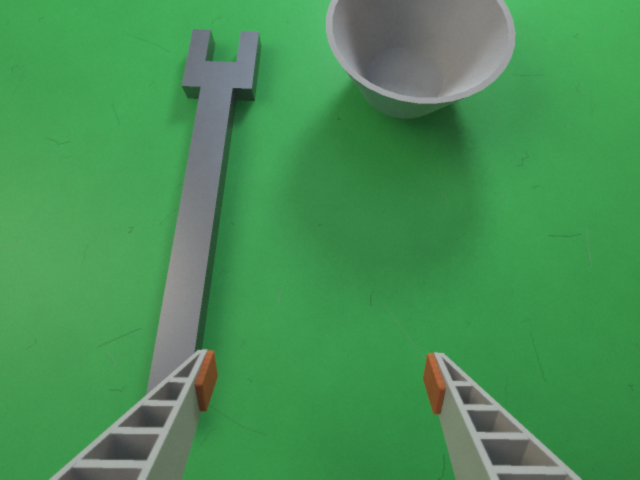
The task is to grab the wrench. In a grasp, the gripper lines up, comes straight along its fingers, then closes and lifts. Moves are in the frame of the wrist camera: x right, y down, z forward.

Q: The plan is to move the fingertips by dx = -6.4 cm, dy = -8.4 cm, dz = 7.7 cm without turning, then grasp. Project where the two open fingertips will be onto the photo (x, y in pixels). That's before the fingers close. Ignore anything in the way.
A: [140, 171] and [273, 173]

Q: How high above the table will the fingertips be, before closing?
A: 1.1 cm

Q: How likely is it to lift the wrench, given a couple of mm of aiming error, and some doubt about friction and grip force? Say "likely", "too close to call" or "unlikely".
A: likely

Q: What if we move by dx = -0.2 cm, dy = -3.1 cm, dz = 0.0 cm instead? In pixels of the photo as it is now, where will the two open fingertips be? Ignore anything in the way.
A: [210, 278] and [418, 281]

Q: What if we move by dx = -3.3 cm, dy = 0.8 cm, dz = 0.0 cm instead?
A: [125, 384] and [333, 387]

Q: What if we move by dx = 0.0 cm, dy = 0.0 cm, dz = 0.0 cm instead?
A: [216, 363] and [424, 366]

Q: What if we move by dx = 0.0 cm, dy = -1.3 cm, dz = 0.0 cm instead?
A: [216, 327] and [424, 330]

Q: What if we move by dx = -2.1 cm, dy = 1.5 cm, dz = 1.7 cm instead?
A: [176, 386] and [361, 389]

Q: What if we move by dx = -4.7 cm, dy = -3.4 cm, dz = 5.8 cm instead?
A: [156, 261] and [303, 263]

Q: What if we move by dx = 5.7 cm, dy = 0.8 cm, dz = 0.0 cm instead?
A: [373, 385] and [581, 387]

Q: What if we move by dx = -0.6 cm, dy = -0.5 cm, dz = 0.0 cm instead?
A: [198, 348] and [406, 351]
